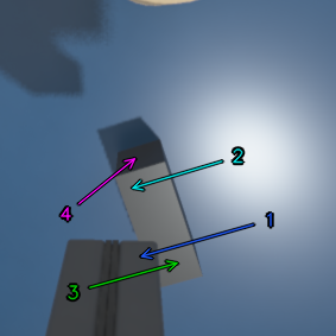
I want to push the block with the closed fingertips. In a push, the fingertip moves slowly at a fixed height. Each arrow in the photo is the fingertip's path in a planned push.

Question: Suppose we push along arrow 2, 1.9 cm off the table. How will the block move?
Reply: It slides, and turns counterclockwise by about 50° (seen from above).
